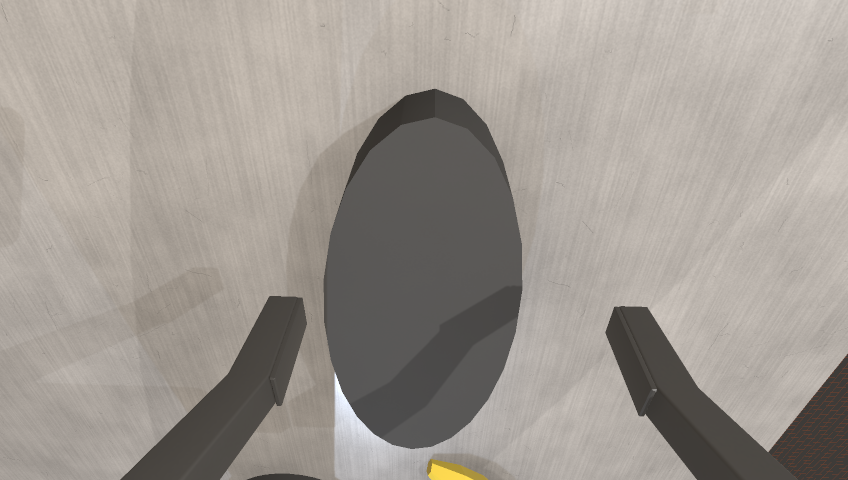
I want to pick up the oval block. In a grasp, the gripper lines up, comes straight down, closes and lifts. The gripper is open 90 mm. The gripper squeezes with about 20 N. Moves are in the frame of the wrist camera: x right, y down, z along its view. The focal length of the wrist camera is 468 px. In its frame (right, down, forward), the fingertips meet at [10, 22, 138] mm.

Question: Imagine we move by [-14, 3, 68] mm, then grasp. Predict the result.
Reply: It's held firmly, and lifts cleanly.

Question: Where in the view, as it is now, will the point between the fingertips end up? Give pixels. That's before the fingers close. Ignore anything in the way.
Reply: [414, 296]

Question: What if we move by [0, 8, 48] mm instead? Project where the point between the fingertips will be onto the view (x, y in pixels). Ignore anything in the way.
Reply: [448, 314]

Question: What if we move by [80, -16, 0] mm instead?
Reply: [727, 260]
